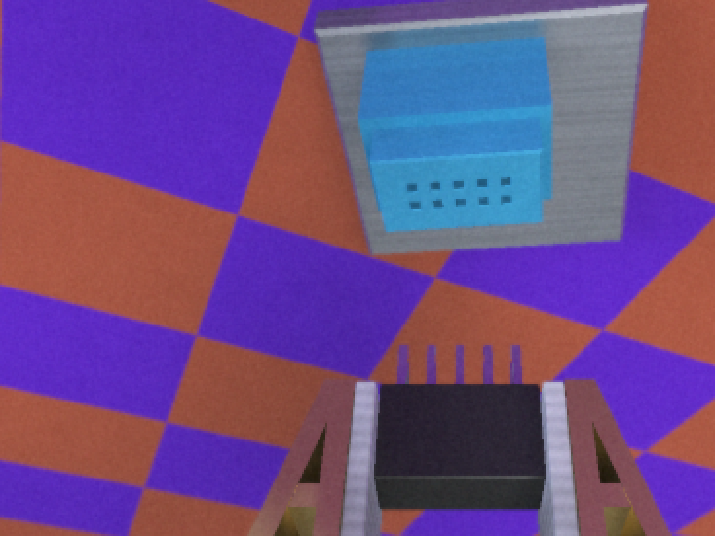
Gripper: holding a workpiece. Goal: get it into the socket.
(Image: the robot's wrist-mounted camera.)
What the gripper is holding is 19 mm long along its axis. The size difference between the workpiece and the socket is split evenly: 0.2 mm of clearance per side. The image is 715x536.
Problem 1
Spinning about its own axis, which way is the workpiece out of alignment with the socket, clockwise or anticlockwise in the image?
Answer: It's out clockwise.

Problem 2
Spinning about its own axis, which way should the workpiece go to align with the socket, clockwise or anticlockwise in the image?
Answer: It should go anticlockwise.

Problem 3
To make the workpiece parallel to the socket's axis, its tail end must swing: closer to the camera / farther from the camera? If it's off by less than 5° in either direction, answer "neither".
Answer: neither

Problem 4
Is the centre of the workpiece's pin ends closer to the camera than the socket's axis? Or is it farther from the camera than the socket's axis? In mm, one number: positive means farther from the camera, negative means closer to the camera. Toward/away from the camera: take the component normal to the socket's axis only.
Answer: 0.0

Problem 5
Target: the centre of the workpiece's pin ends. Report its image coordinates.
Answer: (459, 355)

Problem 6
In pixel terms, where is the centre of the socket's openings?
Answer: (459, 194)

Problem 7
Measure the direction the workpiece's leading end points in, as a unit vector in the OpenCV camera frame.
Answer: [0.00, -0.78, 0.63]

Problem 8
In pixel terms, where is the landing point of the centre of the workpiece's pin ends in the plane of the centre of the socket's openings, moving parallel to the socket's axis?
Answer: (459, 194)

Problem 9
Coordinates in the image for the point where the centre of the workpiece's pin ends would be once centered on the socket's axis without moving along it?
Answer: (459, 355)

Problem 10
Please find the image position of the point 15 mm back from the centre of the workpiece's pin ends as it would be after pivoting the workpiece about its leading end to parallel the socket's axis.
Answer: (459, 461)
